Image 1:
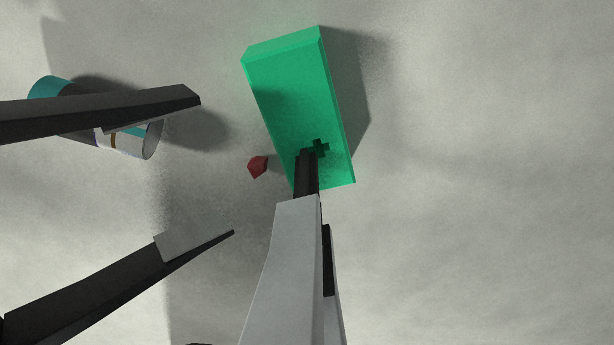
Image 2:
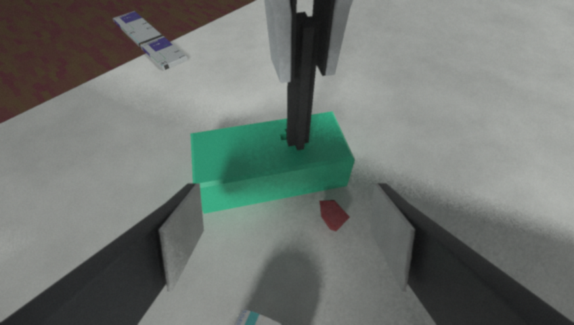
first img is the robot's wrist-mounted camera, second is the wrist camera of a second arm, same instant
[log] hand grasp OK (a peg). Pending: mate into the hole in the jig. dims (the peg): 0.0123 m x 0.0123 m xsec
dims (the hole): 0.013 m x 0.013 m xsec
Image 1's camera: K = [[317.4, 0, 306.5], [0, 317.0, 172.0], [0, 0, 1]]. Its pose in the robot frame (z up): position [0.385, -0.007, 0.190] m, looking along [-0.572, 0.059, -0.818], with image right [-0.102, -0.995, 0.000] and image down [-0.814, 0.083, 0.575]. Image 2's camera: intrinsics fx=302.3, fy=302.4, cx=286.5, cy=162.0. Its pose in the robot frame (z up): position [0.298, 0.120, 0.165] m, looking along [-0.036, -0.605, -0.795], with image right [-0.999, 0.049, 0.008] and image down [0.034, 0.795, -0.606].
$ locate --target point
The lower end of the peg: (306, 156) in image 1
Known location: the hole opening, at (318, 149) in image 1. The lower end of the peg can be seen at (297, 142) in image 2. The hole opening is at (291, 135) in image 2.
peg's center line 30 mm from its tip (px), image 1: (306, 187)
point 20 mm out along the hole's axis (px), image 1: (319, 168)
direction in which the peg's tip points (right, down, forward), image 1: [0.00, -0.58, 0.82]
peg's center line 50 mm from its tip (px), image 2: (301, 69)
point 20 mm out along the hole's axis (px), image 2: (292, 110)
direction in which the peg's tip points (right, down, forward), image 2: [-0.01, 0.61, 0.80]
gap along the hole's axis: 2.0 mm
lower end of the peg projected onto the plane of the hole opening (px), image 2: (297, 144)
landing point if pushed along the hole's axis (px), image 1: (306, 154)
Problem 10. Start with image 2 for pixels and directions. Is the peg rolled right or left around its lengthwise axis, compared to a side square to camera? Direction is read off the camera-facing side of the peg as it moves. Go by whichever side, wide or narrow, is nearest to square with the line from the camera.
right
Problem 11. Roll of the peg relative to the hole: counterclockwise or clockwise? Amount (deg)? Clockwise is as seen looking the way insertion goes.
counterclockwise, 2°
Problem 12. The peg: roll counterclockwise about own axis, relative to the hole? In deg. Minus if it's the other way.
2
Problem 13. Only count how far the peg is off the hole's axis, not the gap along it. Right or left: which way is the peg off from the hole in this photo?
It's off to the right.
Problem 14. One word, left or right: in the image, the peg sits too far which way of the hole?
right
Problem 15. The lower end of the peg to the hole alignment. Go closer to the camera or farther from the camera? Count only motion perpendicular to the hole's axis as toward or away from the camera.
farther
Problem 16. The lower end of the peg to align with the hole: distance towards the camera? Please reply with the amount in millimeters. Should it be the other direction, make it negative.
-7.3
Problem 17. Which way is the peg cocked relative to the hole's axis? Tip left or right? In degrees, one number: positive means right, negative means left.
0
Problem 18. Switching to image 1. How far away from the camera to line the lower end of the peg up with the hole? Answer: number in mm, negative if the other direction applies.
-3.8
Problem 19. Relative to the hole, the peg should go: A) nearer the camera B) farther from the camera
A
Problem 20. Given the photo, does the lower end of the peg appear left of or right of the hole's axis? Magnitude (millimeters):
left, 7.4 mm
